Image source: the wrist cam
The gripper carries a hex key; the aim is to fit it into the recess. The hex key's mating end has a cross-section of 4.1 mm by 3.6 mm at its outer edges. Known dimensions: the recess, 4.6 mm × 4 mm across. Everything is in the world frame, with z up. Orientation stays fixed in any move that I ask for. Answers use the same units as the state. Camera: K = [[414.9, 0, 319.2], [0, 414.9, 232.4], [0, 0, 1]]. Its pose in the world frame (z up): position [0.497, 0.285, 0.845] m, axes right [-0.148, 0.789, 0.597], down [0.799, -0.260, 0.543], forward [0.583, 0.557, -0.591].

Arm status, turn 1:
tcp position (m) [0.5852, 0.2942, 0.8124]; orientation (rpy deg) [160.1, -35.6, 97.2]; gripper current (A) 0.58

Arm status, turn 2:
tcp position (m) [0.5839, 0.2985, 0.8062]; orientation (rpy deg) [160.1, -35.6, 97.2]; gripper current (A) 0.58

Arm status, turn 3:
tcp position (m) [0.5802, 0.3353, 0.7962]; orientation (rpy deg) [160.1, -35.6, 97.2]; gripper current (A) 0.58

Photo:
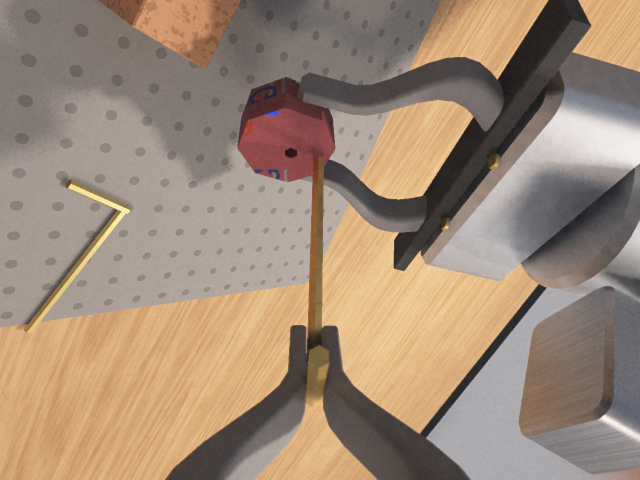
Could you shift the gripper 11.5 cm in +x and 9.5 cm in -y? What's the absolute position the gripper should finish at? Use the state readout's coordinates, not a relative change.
[0.6952, 0.2403, 0.7962]

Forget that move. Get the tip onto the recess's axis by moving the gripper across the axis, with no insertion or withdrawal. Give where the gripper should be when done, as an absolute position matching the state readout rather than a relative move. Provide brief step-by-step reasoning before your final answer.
Now at [0.5802, 0.3353, 0.7962]
Move by [0.0006, -0.0077, -0.0051]
x: 0.5802 + 0.0006 = 0.5808
y: 0.3353 - 0.0077 = 0.3276
z: 0.7962 - 0.0051 = 0.7911
Final answer: [0.5808, 0.3276, 0.7911]

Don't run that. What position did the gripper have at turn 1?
[0.5852, 0.2942, 0.8124]
